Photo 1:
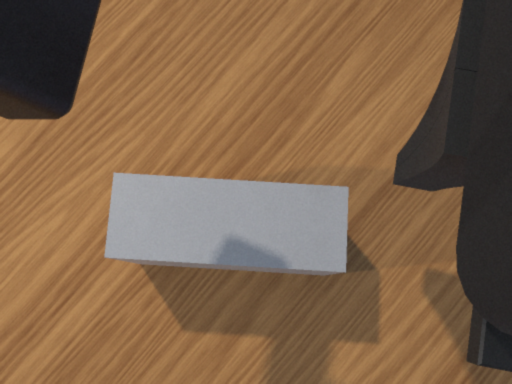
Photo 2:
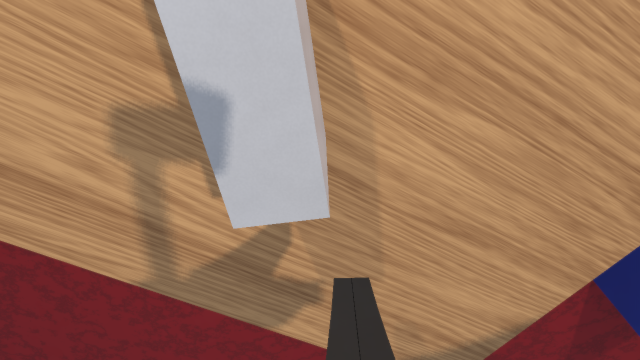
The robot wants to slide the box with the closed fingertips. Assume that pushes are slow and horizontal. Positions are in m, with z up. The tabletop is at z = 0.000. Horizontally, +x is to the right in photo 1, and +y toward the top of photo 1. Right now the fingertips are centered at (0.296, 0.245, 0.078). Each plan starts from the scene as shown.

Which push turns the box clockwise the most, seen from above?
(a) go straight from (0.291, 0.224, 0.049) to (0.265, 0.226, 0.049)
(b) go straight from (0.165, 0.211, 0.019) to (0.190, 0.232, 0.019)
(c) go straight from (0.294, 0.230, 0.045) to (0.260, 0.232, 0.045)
(b)

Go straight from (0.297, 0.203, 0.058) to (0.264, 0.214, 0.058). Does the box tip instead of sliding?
No

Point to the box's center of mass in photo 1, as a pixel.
(231, 230)

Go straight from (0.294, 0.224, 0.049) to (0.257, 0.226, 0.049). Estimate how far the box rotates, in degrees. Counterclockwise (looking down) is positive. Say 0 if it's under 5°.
0

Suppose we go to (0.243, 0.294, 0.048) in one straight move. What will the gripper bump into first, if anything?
Nothing

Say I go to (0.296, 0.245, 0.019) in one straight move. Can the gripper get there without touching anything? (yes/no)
yes
